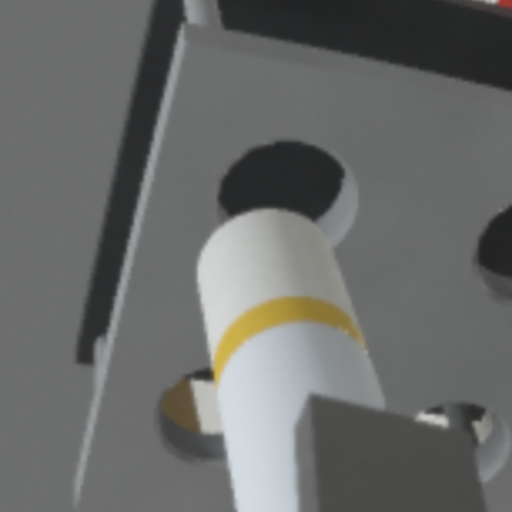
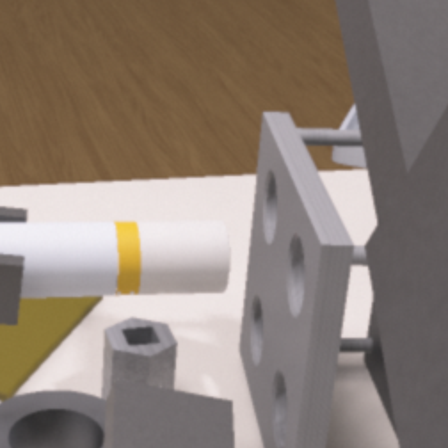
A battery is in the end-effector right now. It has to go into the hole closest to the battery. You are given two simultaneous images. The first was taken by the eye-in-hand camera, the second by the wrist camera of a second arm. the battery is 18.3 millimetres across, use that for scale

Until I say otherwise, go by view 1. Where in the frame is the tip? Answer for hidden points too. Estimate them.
(266, 269)
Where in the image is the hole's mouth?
(285, 203)
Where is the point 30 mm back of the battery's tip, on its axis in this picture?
(299, 401)
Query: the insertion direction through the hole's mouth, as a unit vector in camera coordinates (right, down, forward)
[-0.09, -0.69, 0.71]
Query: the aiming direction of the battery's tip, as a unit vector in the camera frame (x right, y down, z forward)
[-0.11, -0.65, 0.75]
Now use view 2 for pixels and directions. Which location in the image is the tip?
(223, 256)
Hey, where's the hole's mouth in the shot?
(295, 275)
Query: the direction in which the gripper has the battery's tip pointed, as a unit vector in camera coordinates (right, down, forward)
[0.99, -0.01, 0.16]
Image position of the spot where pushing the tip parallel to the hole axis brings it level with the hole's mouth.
(297, 257)
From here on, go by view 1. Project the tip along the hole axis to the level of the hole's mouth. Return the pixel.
(251, 197)
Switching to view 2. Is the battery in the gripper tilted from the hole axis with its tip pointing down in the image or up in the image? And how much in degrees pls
up, 2 degrees
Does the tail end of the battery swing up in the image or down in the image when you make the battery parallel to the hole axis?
up
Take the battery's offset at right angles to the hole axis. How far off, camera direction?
2 mm too close to the camera.
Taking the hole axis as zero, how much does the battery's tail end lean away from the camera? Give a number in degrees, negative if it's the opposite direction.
-3
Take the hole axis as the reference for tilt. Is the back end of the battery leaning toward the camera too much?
Yes
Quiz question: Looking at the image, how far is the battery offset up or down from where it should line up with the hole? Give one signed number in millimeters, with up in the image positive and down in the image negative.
+4 mm
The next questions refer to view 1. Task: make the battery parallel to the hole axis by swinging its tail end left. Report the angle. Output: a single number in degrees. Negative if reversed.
2
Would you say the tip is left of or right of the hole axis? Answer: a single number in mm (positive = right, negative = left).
-5
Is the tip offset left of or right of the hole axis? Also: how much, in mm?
left, 5 mm
